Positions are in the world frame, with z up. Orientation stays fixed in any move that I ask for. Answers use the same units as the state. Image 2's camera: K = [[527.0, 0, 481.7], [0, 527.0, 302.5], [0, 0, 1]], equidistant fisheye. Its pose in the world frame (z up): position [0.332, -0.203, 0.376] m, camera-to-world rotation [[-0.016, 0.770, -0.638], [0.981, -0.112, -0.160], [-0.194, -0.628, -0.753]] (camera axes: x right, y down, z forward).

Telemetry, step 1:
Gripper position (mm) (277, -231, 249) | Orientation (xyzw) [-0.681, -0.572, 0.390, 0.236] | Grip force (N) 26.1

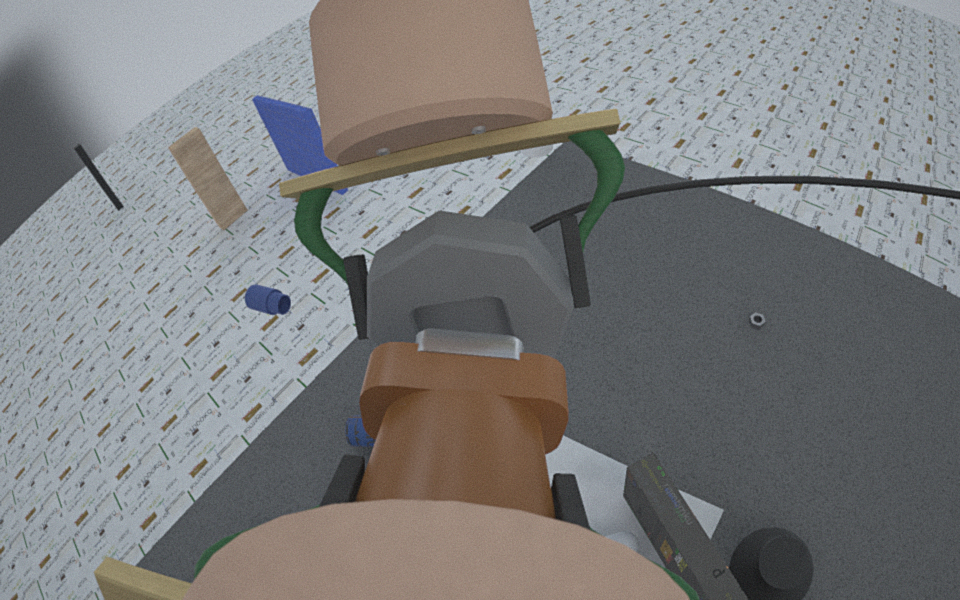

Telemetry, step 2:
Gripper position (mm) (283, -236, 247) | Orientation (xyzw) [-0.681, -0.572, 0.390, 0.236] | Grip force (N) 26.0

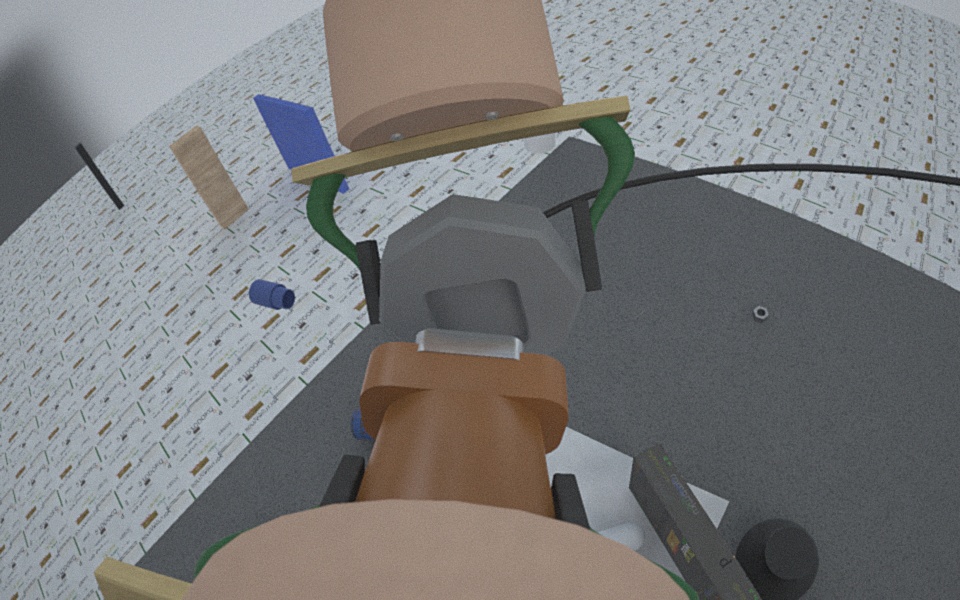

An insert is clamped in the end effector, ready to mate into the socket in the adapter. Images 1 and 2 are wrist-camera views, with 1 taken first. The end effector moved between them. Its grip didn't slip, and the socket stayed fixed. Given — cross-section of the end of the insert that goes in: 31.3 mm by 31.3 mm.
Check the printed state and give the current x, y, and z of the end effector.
(283, -236, 247)
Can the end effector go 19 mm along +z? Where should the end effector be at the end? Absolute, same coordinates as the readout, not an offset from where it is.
(283, -236, 266)
